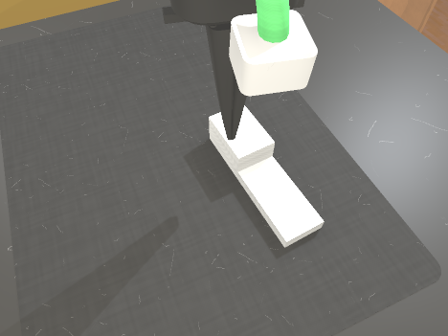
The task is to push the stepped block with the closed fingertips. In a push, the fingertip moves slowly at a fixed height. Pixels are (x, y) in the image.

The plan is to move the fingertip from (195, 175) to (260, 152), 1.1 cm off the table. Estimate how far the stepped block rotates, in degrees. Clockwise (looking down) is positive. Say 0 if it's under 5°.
24
